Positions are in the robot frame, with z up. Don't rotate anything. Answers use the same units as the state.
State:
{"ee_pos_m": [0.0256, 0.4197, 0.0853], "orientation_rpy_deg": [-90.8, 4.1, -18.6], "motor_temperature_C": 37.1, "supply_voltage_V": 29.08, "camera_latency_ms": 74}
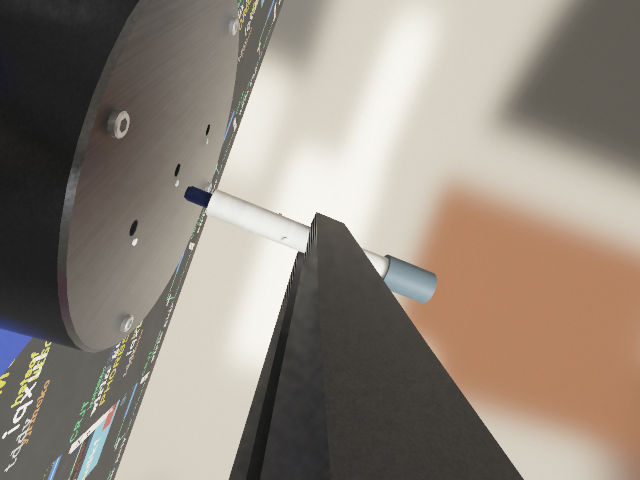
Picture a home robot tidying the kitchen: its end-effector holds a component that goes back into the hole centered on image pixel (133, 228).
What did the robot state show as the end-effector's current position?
[0.0256, 0.4197, 0.0853]
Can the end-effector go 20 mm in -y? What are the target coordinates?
[0.0256, 0.3997, 0.0853]
